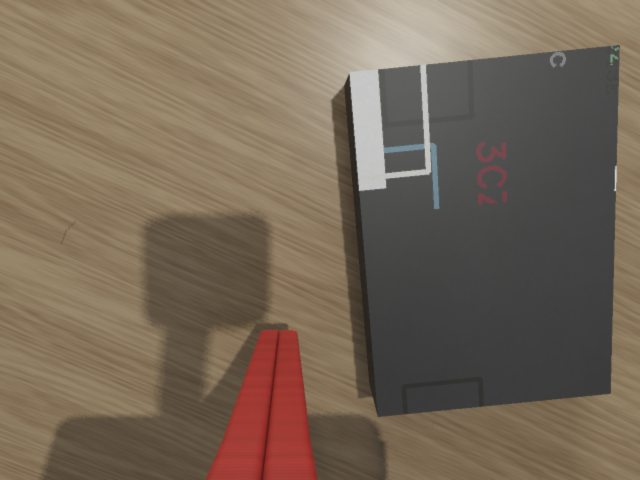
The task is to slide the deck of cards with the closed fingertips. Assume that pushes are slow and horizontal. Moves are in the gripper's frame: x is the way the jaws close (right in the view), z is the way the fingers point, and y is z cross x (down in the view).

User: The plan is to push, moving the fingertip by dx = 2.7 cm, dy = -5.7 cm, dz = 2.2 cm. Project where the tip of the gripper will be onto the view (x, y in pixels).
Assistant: [376, 126]

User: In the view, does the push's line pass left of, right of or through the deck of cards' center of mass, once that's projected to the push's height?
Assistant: Left of it

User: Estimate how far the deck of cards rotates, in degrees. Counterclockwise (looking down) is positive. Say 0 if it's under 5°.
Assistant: -12

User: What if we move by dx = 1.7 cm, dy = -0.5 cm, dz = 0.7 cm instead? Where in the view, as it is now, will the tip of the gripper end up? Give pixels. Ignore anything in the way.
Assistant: [336, 309]
